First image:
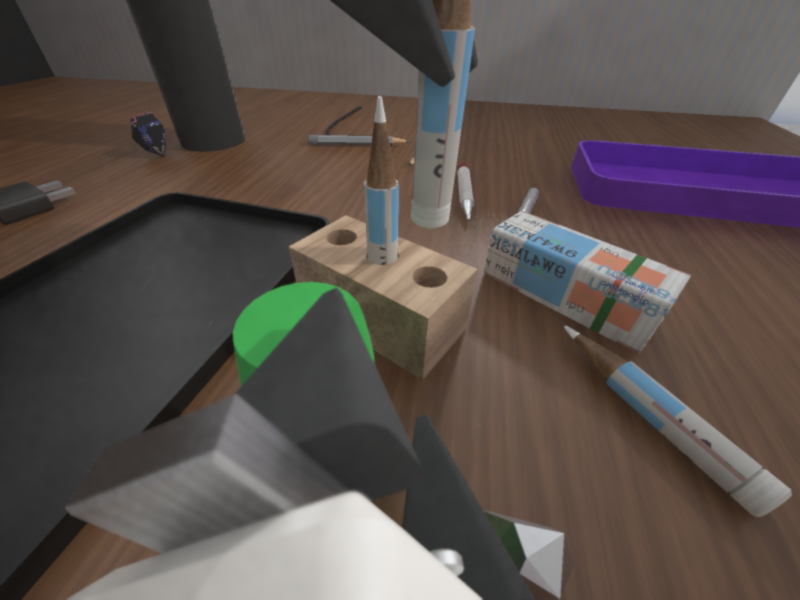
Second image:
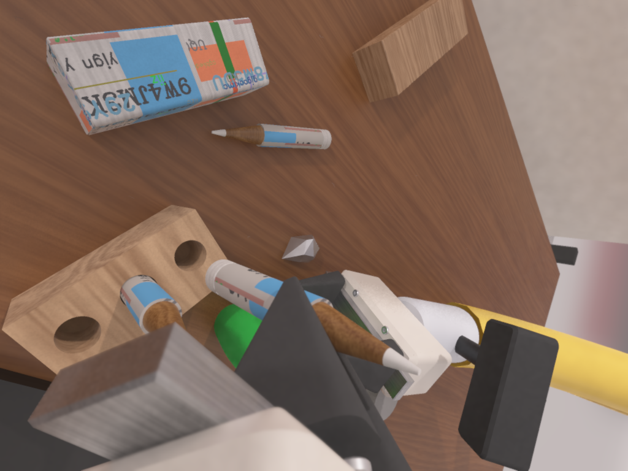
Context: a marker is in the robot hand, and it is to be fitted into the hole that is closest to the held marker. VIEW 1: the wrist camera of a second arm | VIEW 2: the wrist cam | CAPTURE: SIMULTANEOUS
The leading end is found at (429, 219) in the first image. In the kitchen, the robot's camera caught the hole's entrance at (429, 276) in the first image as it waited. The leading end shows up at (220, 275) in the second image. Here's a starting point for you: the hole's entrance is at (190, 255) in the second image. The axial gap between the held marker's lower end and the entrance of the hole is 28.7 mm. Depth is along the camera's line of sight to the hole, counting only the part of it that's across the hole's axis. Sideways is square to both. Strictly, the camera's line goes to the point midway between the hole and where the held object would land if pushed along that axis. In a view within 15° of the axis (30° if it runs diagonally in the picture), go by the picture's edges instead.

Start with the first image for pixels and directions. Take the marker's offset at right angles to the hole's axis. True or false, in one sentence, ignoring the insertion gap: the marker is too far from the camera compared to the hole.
False, it is not too far from the camera.
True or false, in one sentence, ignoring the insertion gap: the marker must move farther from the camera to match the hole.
True, it must move farther from the camera.
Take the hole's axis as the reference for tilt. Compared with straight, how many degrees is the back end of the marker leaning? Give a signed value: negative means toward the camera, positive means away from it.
-3°
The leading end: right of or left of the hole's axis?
left
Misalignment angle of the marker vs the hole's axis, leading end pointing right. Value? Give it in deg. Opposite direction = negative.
-1
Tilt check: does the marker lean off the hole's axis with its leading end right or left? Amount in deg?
left, 1°
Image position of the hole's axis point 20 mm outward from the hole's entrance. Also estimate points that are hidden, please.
(433, 235)
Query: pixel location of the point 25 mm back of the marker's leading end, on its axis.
(436, 151)
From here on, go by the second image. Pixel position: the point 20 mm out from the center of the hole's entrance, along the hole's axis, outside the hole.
(207, 264)
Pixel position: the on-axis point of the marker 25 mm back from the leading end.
(254, 291)
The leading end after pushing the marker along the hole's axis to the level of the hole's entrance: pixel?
(195, 262)
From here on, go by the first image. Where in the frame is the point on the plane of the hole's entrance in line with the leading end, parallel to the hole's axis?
(424, 281)
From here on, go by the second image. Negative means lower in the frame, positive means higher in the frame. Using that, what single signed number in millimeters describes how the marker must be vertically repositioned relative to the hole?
+2 mm
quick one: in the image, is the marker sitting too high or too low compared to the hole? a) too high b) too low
b
